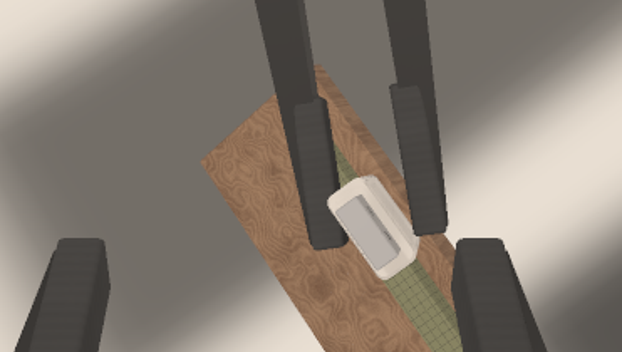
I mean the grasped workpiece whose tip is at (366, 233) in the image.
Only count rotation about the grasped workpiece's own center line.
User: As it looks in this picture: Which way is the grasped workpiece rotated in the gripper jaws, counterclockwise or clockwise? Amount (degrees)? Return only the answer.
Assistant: 27° counterclockwise
